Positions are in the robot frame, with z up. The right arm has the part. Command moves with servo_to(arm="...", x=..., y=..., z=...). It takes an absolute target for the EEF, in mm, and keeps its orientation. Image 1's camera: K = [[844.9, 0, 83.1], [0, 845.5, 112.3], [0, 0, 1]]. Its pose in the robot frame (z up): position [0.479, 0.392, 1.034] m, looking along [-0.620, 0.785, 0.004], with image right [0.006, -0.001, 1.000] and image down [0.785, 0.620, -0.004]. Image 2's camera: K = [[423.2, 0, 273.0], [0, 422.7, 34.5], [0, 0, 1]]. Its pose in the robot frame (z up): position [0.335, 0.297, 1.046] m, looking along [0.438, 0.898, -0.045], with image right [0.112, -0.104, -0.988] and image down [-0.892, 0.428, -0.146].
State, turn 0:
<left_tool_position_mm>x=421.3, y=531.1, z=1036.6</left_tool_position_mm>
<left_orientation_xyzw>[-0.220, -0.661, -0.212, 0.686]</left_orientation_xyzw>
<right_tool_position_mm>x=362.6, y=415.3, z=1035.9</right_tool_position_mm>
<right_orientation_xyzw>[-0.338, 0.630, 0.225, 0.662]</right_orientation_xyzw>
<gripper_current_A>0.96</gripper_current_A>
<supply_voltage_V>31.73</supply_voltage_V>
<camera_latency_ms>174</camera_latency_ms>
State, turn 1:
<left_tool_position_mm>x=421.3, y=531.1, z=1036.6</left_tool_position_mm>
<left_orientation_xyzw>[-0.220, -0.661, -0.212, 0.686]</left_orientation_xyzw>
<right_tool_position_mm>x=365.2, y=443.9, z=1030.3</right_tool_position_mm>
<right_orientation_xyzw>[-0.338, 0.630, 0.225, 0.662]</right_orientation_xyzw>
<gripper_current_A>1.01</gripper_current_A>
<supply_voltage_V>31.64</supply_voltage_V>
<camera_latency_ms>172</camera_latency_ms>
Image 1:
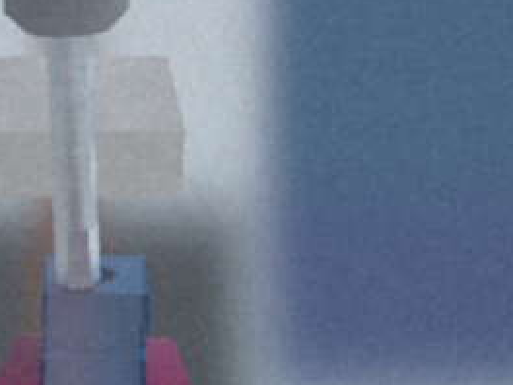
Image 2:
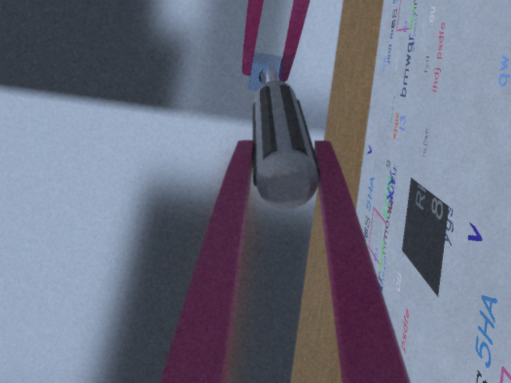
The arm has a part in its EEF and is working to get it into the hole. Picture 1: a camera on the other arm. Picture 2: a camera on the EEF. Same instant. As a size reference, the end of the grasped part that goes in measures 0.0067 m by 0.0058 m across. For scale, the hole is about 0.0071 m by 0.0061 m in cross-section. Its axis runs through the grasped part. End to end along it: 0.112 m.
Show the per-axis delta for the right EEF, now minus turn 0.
x=2.6, y=28.6, z=-5.6
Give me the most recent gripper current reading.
1.01 A
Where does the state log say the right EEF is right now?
x=365.2, y=443.9, z=1030.3
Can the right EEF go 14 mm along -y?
servo_to(arm="right", x=365.2, y=429.9, z=1030.3)
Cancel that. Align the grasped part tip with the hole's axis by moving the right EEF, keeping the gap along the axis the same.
servo_to(arm="right", x=361.6, y=446.9, z=1033.0)
